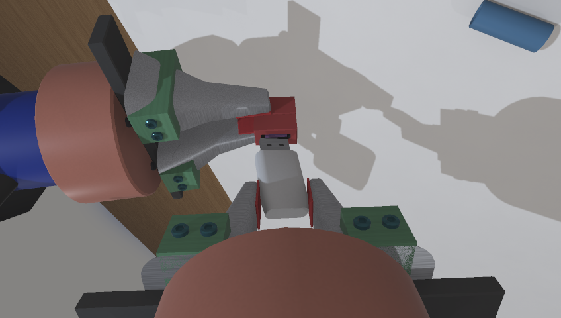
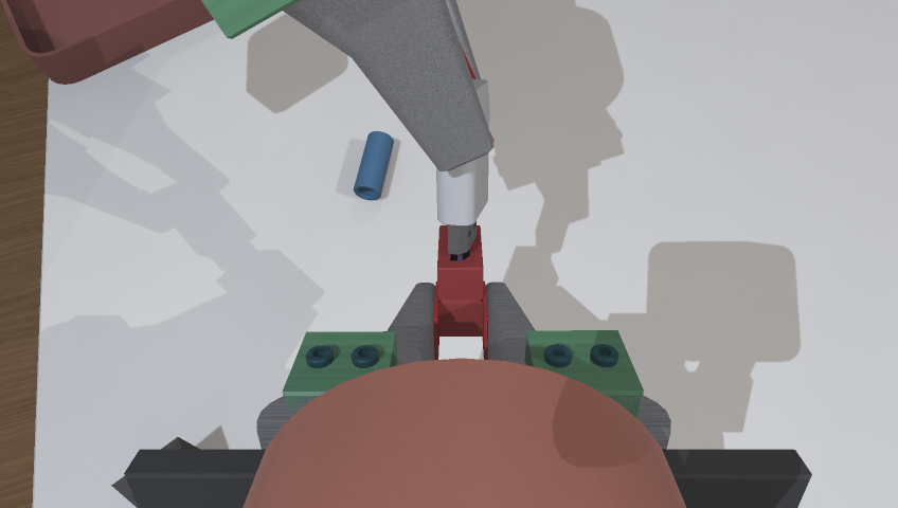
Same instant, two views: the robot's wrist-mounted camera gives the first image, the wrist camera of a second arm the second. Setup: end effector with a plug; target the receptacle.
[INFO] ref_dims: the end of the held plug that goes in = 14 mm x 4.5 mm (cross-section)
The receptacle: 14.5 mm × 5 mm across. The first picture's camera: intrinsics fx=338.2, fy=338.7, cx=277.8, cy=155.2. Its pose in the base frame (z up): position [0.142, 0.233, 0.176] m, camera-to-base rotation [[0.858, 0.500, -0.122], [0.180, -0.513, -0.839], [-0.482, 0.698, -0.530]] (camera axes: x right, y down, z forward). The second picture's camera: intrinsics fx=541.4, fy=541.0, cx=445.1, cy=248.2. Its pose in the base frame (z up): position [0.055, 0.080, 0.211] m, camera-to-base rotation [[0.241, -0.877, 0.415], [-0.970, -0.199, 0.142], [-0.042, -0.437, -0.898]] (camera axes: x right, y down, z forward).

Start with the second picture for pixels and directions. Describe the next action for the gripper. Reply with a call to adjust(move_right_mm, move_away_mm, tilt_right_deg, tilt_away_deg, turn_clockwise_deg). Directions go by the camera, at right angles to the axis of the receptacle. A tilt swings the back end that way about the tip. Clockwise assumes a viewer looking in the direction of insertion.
adjust(-1.0, 1.5, 0, -8, -15)
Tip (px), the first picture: (273, 141)
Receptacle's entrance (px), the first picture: (276, 137)
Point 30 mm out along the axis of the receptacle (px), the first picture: (277, 189)
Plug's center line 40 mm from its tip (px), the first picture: (287, 213)
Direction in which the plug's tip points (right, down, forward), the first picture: [-0.16, -0.78, 0.60]
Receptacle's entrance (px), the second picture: (460, 245)
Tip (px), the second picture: (463, 243)
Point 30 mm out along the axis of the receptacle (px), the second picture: (459, 138)
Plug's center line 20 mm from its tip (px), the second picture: (463, 169)
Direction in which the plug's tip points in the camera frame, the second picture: [0.02, 0.90, 0.44]
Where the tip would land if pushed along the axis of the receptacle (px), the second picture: (463, 248)
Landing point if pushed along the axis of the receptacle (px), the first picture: (273, 139)
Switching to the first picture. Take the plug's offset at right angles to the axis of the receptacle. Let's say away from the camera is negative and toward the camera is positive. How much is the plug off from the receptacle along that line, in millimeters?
-1.0 mm
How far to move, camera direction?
1.0 mm toward the camera.
